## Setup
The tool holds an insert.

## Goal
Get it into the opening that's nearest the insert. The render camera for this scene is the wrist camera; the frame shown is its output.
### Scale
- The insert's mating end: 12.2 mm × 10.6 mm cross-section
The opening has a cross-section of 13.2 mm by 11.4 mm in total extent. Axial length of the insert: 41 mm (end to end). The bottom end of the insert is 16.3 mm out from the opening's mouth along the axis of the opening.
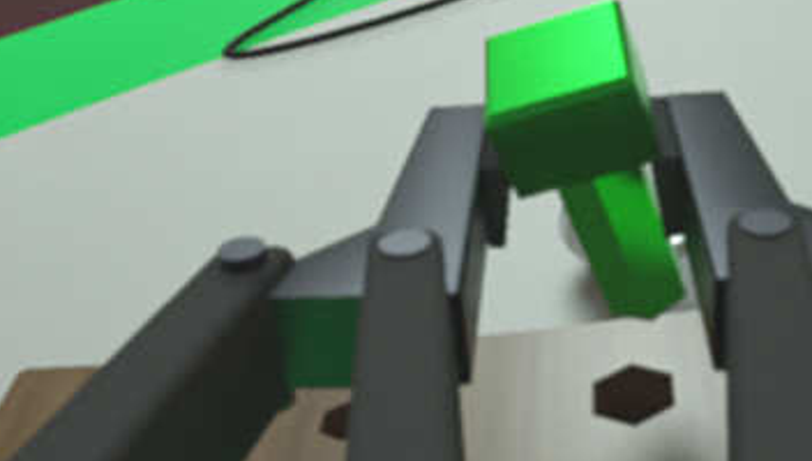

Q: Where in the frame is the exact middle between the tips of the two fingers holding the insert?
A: (579, 135)

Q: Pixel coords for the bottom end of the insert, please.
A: (646, 289)

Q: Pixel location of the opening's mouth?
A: (633, 394)

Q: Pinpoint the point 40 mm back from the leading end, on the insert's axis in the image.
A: (556, 63)

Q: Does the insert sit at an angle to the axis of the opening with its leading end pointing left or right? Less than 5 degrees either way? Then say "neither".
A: Right

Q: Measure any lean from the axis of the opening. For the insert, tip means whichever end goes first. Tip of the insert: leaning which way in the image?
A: Right

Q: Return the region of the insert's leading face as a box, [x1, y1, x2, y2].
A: [608, 258, 686, 321]

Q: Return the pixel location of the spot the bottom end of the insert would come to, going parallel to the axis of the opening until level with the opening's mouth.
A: (659, 376)

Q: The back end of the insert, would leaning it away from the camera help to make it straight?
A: Yes

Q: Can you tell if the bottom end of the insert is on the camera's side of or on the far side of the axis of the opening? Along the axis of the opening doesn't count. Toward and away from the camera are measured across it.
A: Far side

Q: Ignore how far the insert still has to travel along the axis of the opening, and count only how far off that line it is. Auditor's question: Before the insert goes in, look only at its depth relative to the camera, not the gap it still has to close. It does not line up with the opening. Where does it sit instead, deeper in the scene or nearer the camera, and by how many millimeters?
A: Deeper in the scene, 3.0 mm

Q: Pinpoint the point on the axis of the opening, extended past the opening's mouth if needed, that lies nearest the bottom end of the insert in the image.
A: (618, 307)
